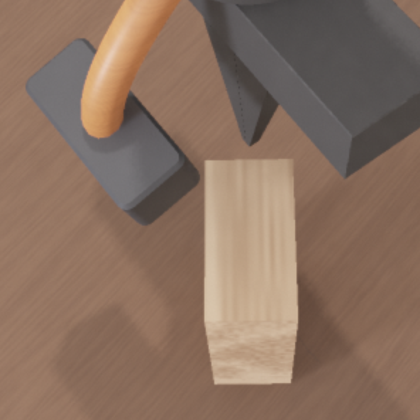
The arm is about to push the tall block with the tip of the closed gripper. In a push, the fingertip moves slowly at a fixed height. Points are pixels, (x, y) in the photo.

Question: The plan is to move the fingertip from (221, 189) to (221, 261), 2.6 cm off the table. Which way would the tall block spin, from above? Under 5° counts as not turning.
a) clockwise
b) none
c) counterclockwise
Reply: c
